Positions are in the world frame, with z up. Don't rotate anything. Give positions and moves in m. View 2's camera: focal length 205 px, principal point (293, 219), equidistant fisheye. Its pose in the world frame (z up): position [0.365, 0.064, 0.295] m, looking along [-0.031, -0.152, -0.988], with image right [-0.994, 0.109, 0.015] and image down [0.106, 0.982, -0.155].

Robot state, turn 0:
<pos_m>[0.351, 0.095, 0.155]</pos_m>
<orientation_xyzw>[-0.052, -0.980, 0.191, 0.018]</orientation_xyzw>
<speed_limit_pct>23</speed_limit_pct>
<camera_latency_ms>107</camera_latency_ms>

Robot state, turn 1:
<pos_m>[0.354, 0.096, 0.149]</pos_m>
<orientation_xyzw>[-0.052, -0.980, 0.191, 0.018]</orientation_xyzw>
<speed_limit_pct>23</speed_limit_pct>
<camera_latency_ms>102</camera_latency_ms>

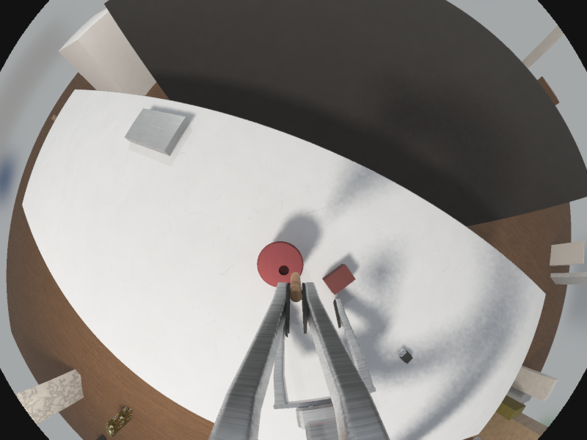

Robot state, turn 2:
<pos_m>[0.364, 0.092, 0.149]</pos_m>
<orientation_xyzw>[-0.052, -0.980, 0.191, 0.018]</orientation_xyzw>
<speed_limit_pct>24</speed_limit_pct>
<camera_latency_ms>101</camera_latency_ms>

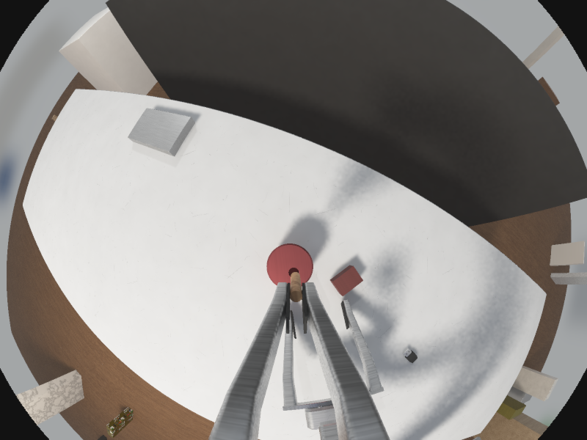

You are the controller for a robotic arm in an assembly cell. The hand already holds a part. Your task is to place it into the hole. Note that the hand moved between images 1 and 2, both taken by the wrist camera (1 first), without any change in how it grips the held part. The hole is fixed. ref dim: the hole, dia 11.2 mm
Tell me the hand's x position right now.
0.364 m
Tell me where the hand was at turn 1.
[0.354, 0.096, 0.149]
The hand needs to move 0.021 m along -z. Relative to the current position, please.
[0.000, 0.000, -0.021]
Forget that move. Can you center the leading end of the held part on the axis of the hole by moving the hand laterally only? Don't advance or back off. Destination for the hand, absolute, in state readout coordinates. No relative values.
[0.365, 0.092, 0.149]
